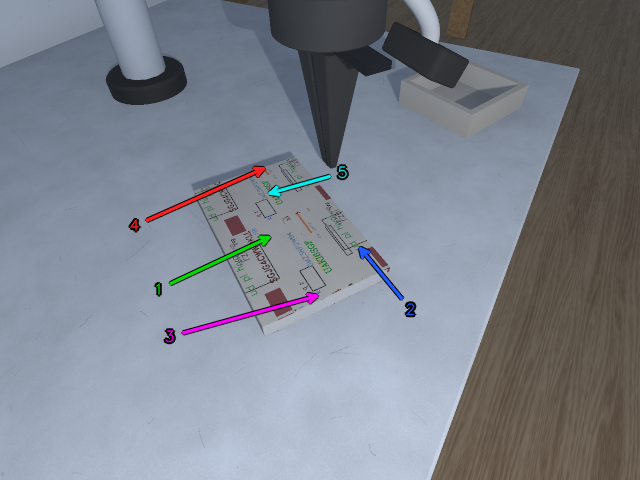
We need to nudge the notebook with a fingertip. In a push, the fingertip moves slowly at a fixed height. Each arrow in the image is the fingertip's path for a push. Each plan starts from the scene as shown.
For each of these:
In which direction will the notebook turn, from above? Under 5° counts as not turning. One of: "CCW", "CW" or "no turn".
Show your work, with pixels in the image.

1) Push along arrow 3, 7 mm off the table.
Center of mass: [282, 230]
Path: [183, 332] to [316, 296]
Looking along the push, its line passes 67 mm right of the center of mass.
Pushing on the right turns it counterclockwise.
Answer: CCW

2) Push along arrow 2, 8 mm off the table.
Center of mass: [282, 230]
Path: [401, 298] to [360, 248]
Looking along the push, its line passes 41 mm right of the center of mass.
Pushing on the right turns it counterclockwise.
Answer: CCW

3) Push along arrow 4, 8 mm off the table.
Center of mass: [282, 230]
Path: [147, 220] to [263, 168]
Looking along the push, its line passes 75 mm left of the center of mass.
Pushing on the left turns it clockwise.
Answer: CW
